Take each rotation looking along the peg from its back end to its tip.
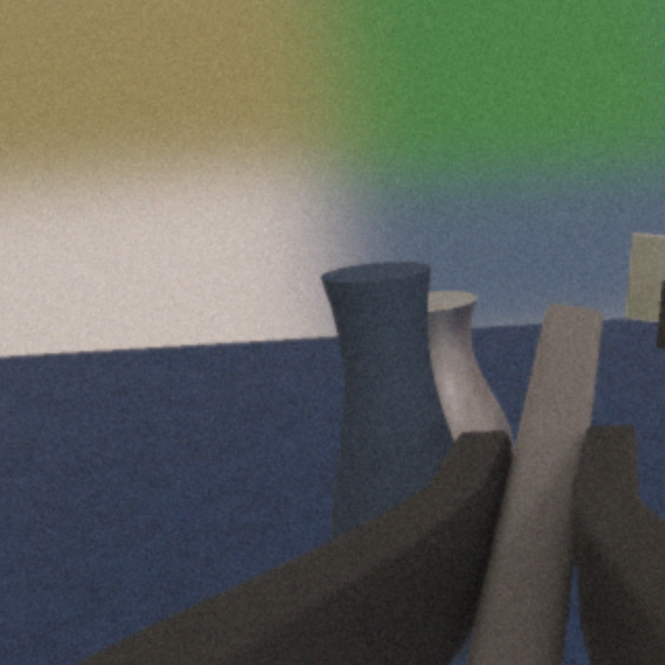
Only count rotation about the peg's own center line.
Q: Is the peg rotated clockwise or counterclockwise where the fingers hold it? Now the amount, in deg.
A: 12 deg clockwise
